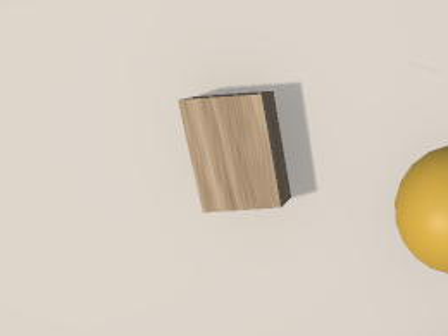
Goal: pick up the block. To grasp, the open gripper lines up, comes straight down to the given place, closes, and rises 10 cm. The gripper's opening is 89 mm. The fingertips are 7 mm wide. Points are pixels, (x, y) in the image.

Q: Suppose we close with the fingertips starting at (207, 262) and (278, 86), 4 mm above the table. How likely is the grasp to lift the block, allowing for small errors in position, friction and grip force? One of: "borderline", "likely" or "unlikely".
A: borderline
